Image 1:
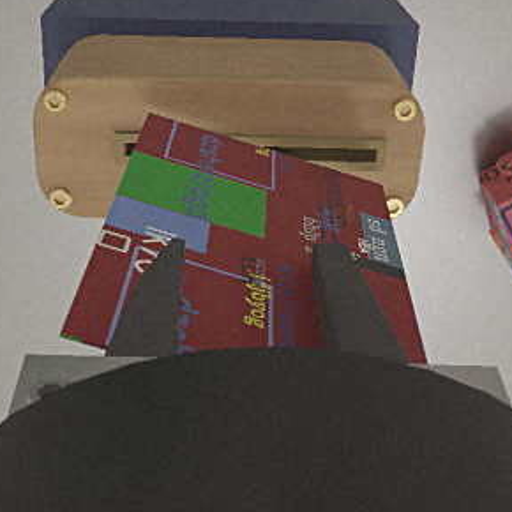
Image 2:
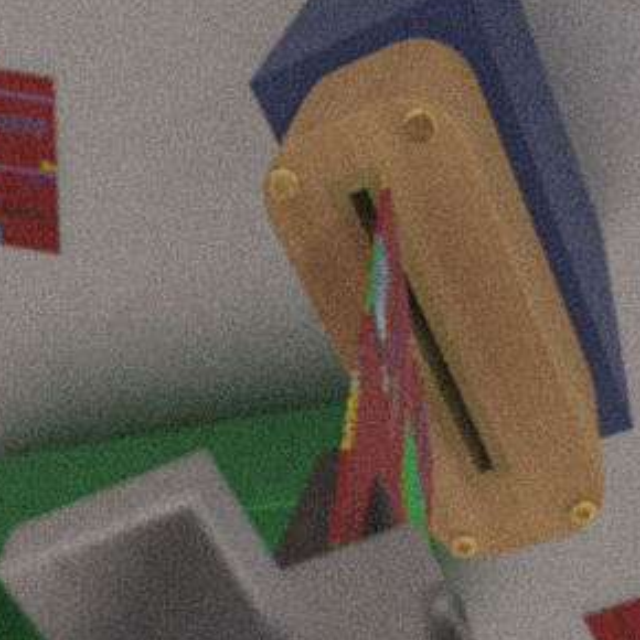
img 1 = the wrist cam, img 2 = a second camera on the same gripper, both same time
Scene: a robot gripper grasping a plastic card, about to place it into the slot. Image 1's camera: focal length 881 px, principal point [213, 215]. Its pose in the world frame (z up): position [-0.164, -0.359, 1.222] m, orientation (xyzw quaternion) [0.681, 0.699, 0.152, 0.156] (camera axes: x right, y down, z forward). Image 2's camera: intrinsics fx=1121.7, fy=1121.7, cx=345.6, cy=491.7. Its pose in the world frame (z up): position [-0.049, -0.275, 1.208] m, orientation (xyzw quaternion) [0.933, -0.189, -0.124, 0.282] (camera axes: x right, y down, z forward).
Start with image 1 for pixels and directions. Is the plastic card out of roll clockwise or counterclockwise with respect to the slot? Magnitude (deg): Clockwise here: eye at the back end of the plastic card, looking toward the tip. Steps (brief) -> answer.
Across its tip, its midline runs from [154, 115] to [375, 184]
Matched to the slot, that would run from [150, 144] to [383, 155]
So it's rolled about 16° clockwise
So: 16° clockwise
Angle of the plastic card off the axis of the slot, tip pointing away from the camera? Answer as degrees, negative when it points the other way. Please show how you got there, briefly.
Tip at [266, 150]
50 mm back along its center line: [261, 260]
If it were straight, that would be at [278, 256]
The difference has a component of 2.5 px away from the camera
At about 5.23 px/mm, that's 2.5 / 5.23 = 0.5 mm
Its back end leans asin(0.5 / 50) = 1° that way, so its tip points towards the camera
So: -1
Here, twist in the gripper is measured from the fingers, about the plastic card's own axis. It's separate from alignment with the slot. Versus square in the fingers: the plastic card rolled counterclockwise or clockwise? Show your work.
Across its tip, its midline runs from [154, 115] to [375, 184]
Square in the fingers, that would run from [150, 144] to [383, 155]
So it's rolled about 16° clockwise
So: Clockwise
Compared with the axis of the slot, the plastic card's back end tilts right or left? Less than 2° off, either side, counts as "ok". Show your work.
Tip at [266, 150]
50 mm back along its center line: [261, 260]
If it were straight, that would be at [278, 256]
The difference has a component of 17.3 px left
At about 5.93 px/mm, that's 17.3 / 5.93 = 2.9 mm
Its back end leans asin(2.9 / 50) = 3° that way, so its tip points right
So: Left
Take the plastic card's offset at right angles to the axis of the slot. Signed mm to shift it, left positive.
3.5 mm
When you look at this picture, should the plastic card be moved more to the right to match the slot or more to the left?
left
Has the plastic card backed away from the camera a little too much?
No
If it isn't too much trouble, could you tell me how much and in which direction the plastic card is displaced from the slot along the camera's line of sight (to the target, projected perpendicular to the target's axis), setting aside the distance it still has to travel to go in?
0.9 mm toward the camera
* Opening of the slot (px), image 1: [250, 152]
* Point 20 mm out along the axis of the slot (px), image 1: [253, 188]
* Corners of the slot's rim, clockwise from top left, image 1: [123, 142], [377, 149], [376, 162], [124, 156]
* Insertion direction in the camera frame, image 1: [0.01, -0.43, 0.90]
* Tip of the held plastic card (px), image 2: [410, 332]
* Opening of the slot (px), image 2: [426, 341]
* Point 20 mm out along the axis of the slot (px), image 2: [418, 401]
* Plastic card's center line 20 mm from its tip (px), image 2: [405, 397]
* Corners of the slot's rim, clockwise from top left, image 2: [347, 194], [366, 187], [495, 469], [479, 474]
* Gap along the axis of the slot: 1.7 mm
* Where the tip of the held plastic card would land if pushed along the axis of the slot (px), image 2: [411, 327]
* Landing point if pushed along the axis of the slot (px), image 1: [265, 147]
